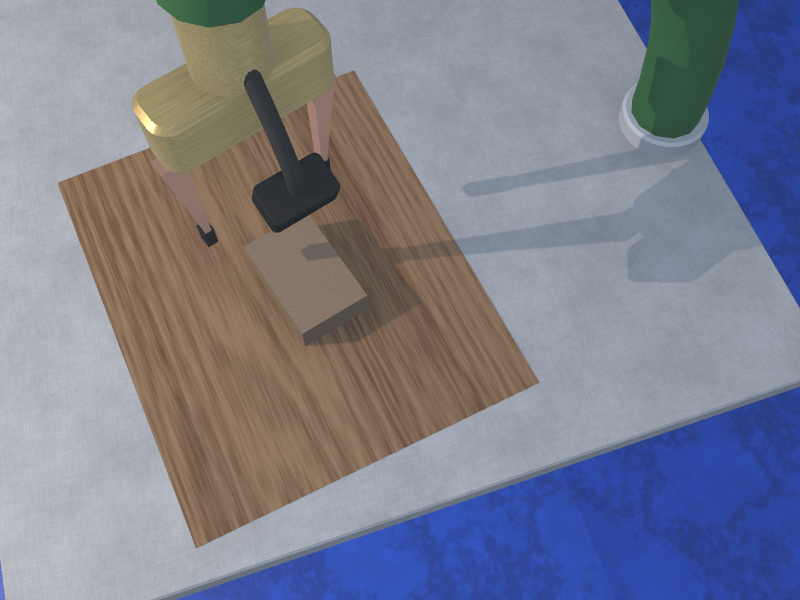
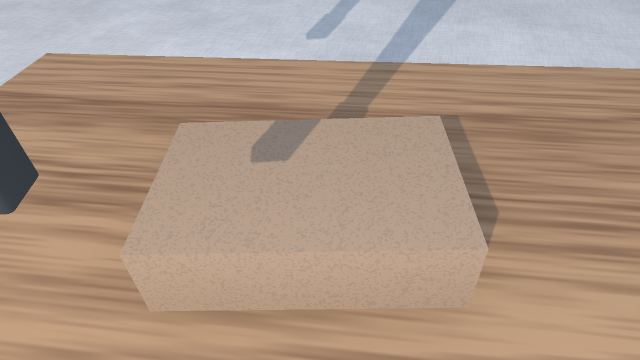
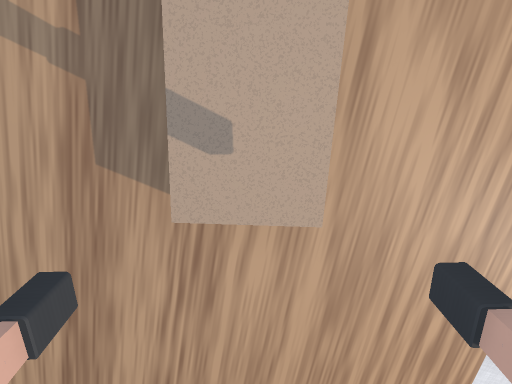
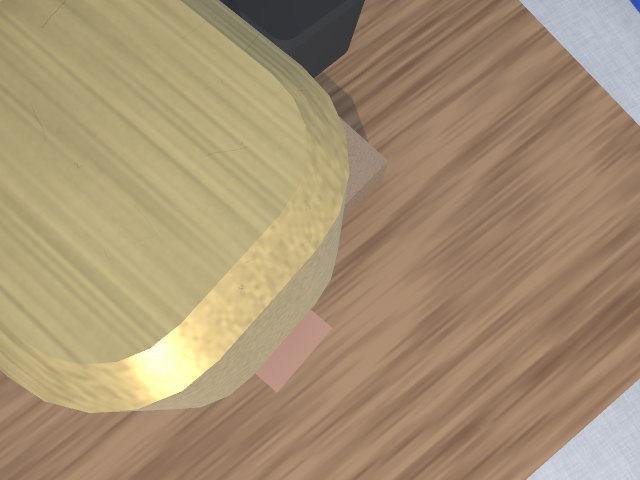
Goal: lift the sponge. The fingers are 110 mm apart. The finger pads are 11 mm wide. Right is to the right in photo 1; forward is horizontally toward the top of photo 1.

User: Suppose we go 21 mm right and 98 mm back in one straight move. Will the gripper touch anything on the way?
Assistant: No
